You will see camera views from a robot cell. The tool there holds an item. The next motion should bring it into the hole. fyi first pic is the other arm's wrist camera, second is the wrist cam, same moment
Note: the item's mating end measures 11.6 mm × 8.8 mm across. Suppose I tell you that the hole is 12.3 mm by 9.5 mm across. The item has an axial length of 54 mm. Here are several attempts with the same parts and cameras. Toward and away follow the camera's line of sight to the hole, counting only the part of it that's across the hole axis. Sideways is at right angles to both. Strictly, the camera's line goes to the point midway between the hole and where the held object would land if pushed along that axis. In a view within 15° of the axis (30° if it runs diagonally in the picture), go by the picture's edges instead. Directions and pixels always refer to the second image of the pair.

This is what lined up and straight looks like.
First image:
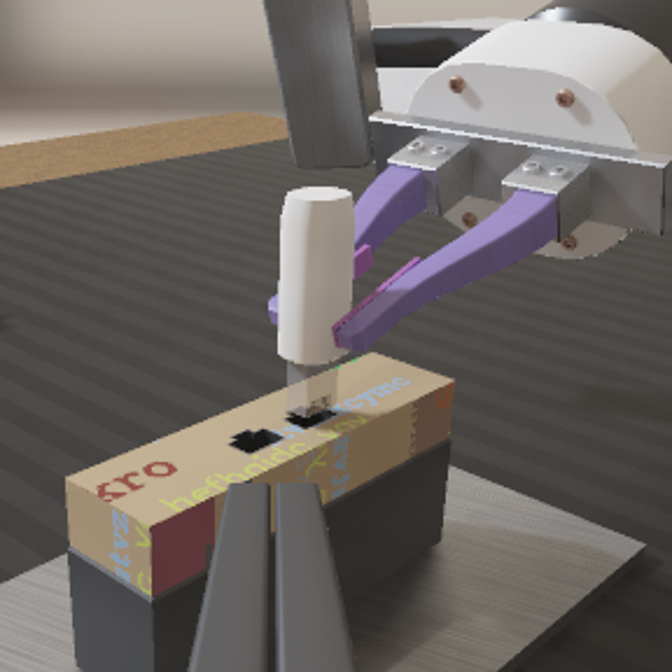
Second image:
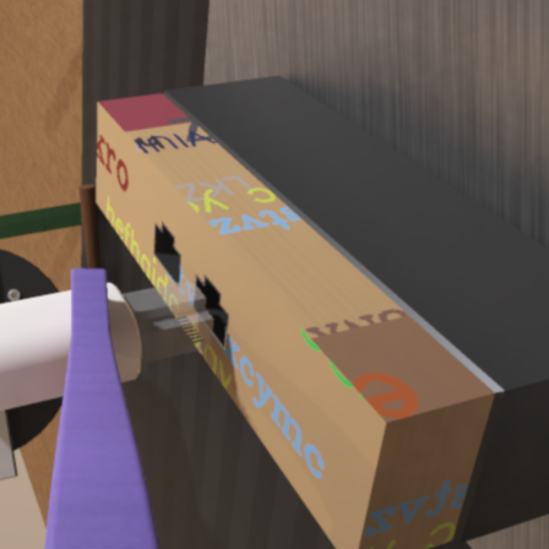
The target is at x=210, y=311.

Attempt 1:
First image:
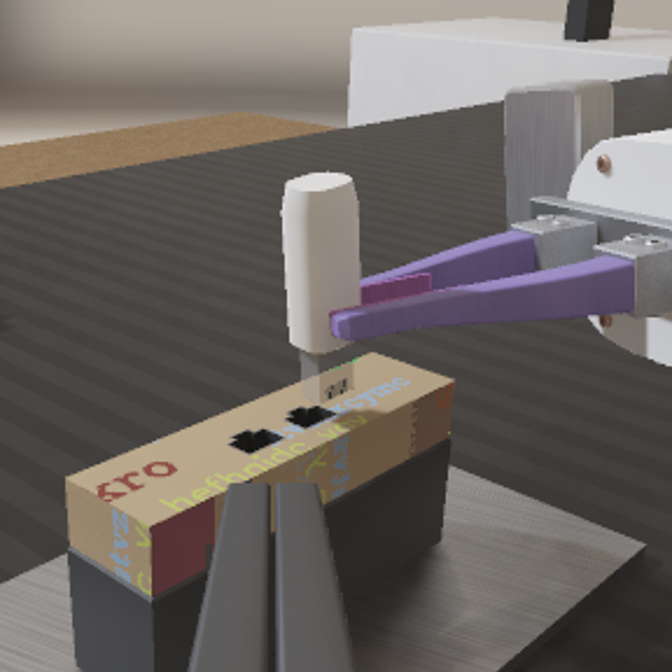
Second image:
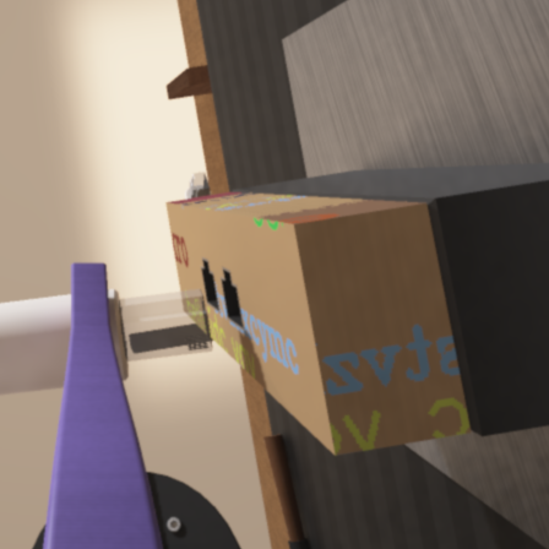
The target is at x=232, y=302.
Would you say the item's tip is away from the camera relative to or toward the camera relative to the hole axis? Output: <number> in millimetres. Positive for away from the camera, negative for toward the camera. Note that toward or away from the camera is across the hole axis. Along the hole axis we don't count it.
-4

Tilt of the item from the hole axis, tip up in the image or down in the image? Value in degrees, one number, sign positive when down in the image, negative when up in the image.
2
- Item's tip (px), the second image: x=206, y=322
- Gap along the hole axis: 6 mm

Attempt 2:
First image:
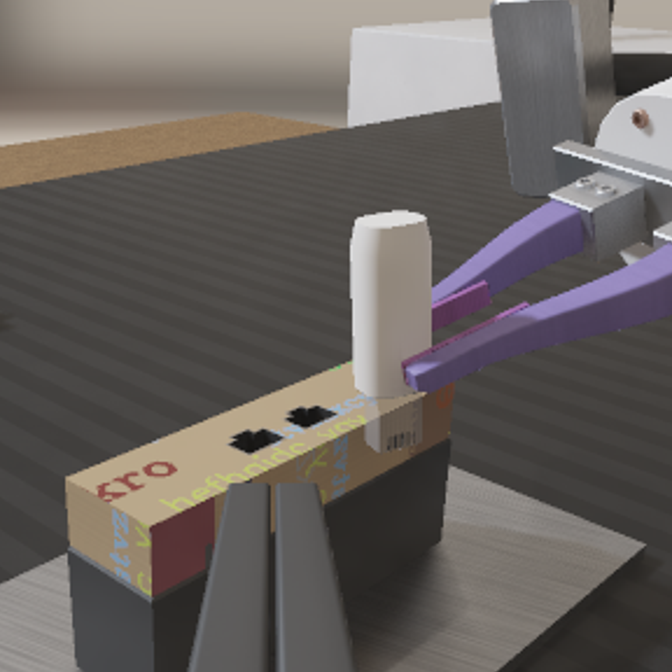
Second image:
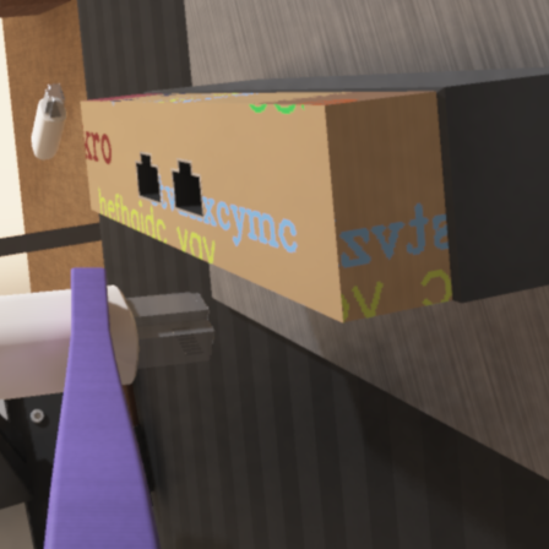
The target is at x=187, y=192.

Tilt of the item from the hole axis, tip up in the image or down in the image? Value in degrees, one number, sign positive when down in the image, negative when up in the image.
4
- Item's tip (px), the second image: x=200, y=325
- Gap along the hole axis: 1 mm

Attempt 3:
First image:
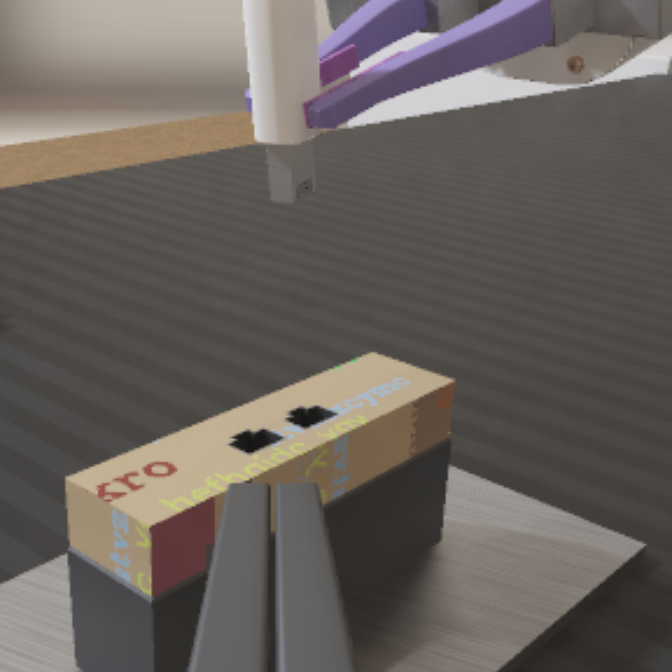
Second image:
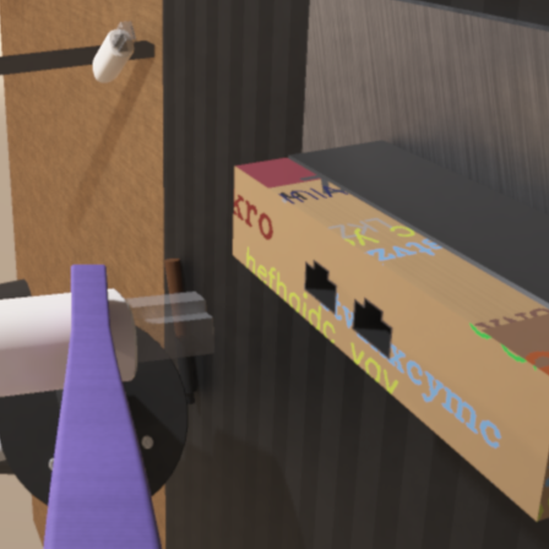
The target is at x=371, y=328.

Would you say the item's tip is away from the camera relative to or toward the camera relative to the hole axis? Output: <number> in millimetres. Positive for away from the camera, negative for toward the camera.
-24

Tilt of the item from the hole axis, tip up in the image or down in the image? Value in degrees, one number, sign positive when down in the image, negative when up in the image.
6
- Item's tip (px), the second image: x=202, y=324
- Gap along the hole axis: 50 mm

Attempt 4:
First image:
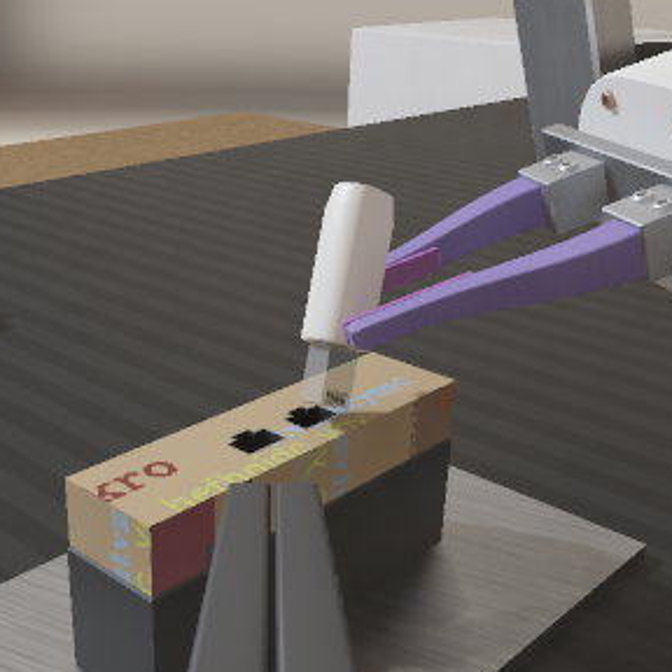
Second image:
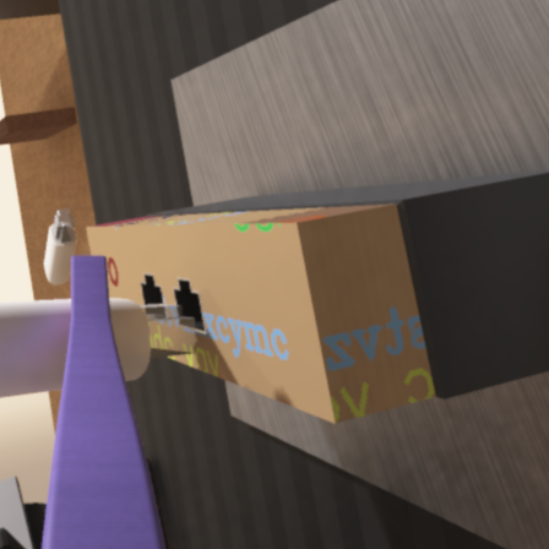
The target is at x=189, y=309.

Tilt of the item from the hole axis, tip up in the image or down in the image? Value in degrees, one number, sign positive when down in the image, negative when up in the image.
5
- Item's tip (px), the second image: x=173, y=333
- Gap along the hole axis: 4 mm
